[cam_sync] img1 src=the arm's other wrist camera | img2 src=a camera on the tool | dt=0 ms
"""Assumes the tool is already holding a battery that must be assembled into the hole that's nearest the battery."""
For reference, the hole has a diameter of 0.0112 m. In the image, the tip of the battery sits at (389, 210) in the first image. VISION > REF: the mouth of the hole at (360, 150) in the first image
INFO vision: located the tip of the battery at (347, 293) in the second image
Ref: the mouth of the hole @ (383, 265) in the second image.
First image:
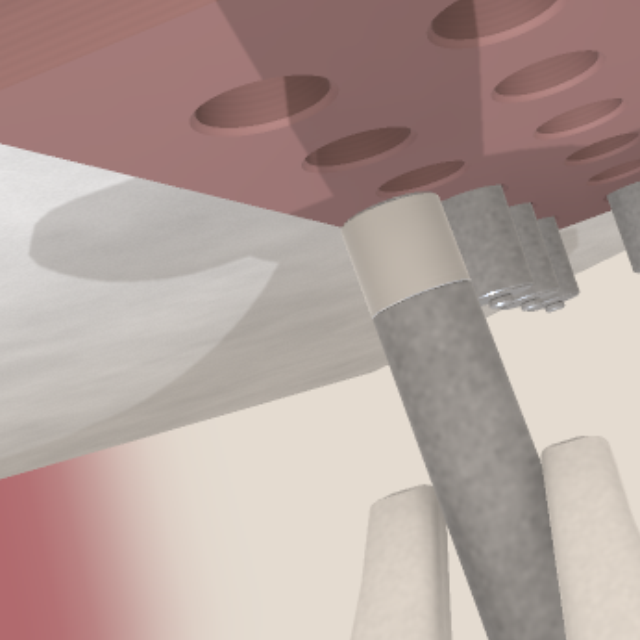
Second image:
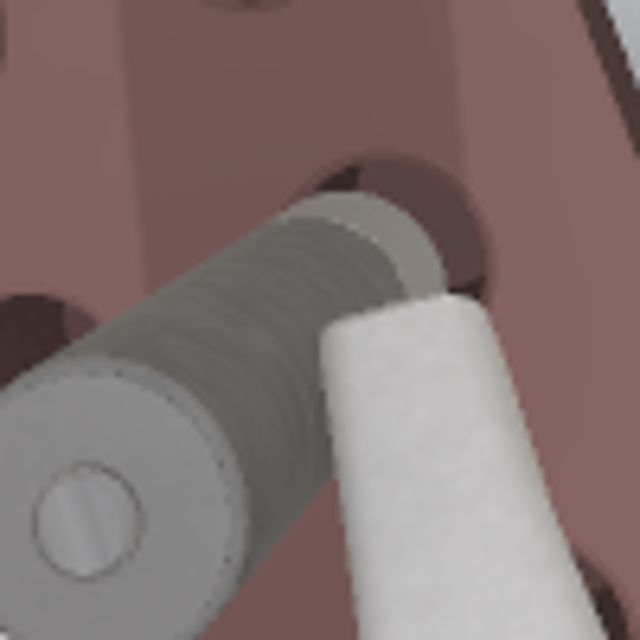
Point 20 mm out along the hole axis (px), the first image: (417, 335)
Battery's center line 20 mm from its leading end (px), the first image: (458, 396)
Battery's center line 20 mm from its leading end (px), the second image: (257, 372)
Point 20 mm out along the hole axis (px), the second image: (328, 328)
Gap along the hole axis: 0.0071 m
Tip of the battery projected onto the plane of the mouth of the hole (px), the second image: (365, 273)
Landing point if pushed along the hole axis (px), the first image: (369, 147)

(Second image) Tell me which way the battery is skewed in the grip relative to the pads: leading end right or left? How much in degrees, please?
5° right

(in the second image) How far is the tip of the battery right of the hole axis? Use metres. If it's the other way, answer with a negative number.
-0.0009

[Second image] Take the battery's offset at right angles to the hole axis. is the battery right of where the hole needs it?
no

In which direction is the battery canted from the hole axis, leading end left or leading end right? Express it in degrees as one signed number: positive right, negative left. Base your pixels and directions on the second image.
+3

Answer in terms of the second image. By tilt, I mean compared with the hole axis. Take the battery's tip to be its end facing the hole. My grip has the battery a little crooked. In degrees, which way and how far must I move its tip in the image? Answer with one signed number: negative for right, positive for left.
3°

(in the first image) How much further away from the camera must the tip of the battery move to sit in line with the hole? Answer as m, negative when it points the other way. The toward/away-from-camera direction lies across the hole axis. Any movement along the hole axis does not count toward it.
+0.0004
